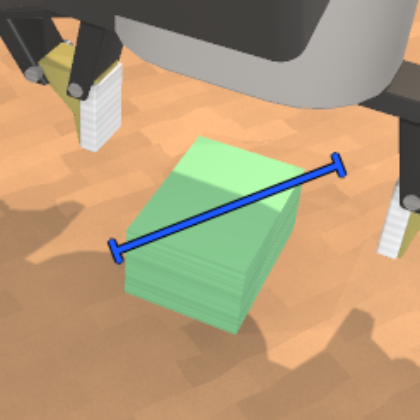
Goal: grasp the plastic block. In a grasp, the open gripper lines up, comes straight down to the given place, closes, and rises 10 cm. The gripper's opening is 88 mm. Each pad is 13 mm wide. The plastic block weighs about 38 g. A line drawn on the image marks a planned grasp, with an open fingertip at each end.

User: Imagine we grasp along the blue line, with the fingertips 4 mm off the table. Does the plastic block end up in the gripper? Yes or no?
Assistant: No
